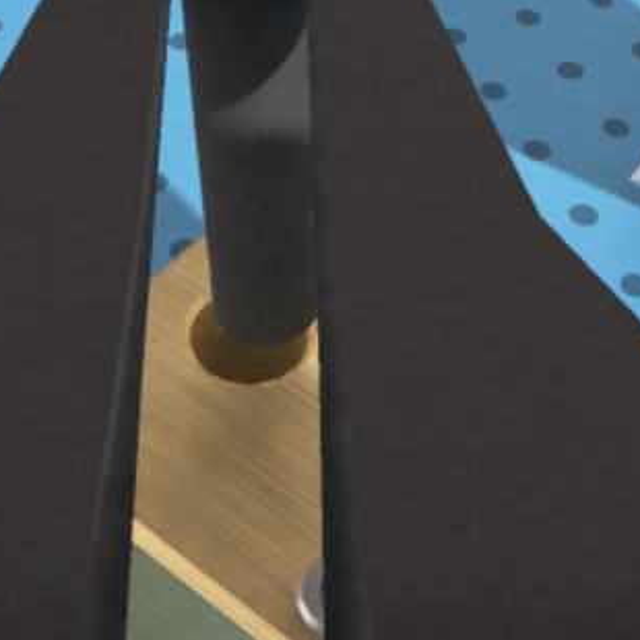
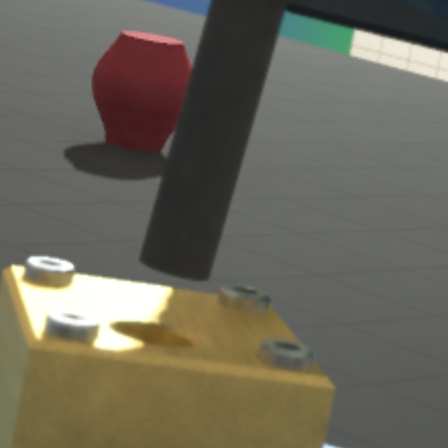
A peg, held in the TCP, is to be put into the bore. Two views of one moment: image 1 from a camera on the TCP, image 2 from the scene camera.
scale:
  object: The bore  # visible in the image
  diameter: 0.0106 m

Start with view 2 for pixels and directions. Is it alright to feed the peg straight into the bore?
No. Tilt the peg's back end 5 deg to the left, pivoting on its tip. Shift the peg 1.0 mm to the left and 3.4 mm toward the viewer. Then slide it straight in.
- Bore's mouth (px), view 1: (249, 330)
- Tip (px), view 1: (267, 300)
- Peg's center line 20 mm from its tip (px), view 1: (255, 137)
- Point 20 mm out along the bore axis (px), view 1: (254, 168)
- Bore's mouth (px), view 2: (154, 333)
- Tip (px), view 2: (174, 268)
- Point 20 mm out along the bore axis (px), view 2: (182, 177)
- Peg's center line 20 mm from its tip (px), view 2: (216, 116)
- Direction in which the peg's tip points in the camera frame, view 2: [-0.27, 0.95, 0.15]
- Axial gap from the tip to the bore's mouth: 7.8 mm
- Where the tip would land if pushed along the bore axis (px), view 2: (163, 328)
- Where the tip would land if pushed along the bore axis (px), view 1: (264, 360)

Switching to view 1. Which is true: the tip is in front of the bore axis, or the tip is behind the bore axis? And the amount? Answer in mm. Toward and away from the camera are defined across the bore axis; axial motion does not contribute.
3.2 mm in front
